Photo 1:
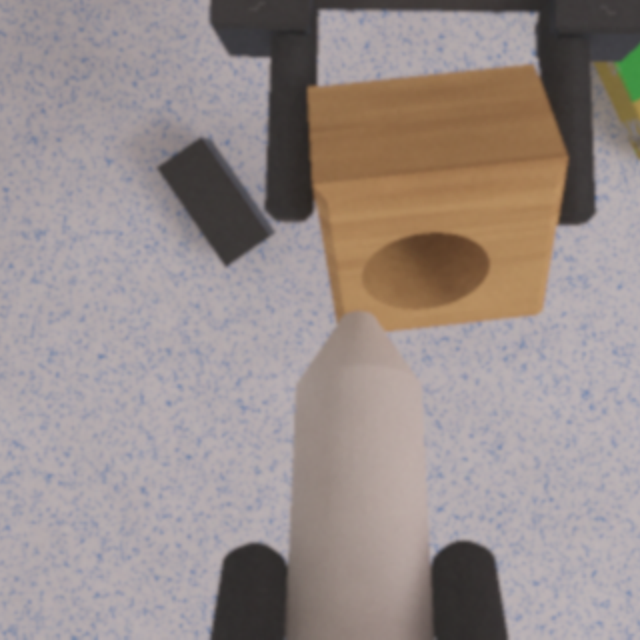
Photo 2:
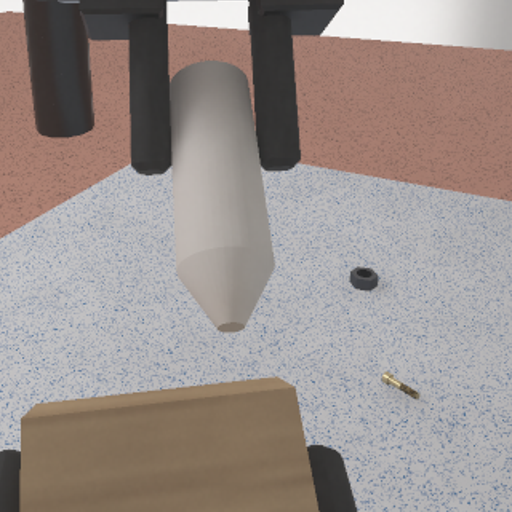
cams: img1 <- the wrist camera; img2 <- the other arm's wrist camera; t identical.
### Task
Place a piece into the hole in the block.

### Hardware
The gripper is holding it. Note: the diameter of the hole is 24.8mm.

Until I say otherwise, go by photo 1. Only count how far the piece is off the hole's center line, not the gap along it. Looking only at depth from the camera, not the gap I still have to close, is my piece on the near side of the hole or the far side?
It's on the near side.

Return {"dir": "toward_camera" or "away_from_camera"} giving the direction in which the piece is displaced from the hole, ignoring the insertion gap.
{"dir": "toward_camera"}

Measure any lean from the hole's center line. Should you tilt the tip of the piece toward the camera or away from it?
away

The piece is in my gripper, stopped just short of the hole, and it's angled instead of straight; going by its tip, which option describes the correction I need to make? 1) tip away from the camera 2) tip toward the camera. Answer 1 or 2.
1

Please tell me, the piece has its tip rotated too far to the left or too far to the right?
Too far to the right.

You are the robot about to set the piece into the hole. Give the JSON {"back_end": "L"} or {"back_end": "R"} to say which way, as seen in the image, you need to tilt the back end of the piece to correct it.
{"back_end": "R"}

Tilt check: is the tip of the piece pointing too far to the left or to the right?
right

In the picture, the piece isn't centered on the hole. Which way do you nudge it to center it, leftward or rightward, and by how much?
Rightward, 13.3 mm

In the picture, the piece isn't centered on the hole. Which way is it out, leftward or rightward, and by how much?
Leftward, 13.3 mm
